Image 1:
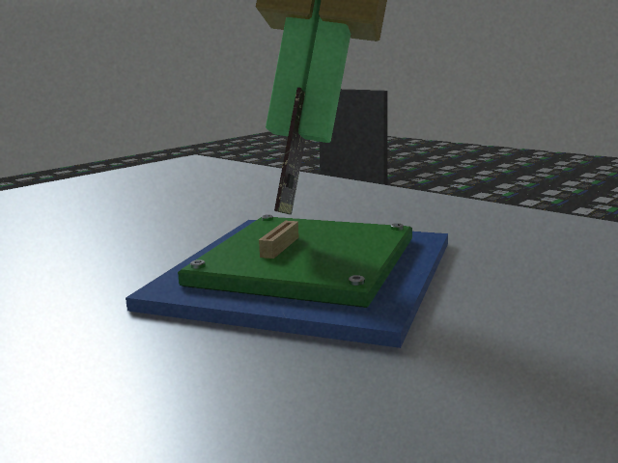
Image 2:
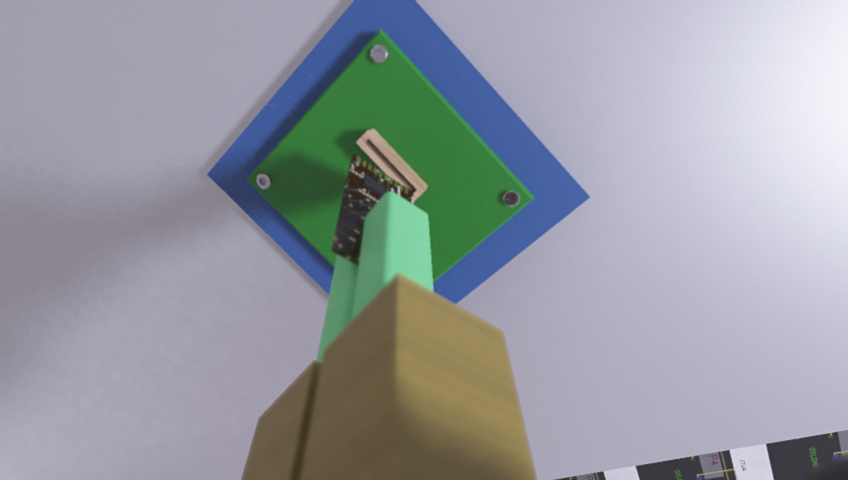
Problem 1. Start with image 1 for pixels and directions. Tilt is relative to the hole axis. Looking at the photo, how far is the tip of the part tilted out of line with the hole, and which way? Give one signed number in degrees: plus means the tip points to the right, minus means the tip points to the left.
-13°
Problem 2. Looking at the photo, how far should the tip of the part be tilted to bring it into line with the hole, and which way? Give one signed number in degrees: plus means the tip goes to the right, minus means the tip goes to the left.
13°
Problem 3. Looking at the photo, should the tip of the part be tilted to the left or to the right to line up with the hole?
To the right.
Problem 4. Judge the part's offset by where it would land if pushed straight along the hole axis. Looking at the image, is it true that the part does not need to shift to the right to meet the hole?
Yes
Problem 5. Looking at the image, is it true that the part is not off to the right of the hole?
No
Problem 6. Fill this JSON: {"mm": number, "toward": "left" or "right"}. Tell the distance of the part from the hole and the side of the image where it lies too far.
{"mm": 2, "toward": "right"}
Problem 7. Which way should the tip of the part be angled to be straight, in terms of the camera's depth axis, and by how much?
Away from the camera, 16°
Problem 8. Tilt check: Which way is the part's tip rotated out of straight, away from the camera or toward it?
The tip is rotated 16° toward the camera.
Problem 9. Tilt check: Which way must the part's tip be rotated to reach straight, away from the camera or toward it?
The tip must be rotated 16° away from the camera.
